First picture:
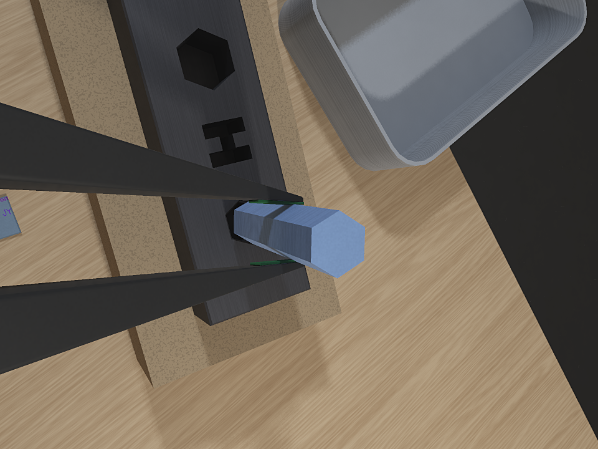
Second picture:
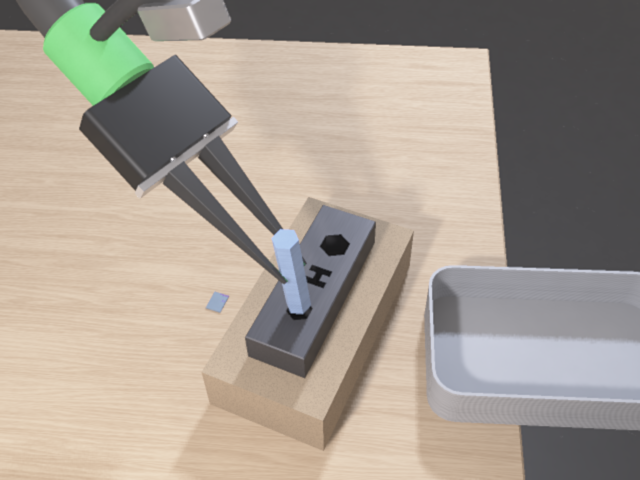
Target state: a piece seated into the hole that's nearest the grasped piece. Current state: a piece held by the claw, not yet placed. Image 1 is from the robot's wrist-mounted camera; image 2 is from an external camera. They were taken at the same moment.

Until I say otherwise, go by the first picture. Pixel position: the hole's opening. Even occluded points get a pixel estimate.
(248, 221)
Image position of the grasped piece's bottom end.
(253, 221)
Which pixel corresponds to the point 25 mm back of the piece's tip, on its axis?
(271, 226)
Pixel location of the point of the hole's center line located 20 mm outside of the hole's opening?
(264, 222)
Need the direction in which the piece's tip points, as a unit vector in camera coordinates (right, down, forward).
[-0.38, -0.09, 0.92]
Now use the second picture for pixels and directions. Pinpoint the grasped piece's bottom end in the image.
(298, 304)
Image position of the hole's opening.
(299, 309)
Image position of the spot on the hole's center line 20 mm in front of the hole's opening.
(298, 295)
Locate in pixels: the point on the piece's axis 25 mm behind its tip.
(295, 286)
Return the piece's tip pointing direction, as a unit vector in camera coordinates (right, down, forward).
[0.09, 0.62, 0.78]
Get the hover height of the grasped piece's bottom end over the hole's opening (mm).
7.4
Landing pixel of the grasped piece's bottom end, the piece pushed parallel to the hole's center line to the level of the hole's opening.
(299, 309)
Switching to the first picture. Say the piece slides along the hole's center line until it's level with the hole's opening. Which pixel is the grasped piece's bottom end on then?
(247, 220)
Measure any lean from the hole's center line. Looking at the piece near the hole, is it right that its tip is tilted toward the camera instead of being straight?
No
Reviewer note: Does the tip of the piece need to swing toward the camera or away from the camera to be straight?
The tip needs to swing 3° toward the camera.
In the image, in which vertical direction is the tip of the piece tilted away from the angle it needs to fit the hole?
Up
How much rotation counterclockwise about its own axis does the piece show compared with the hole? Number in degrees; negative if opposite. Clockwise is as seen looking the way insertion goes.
-15
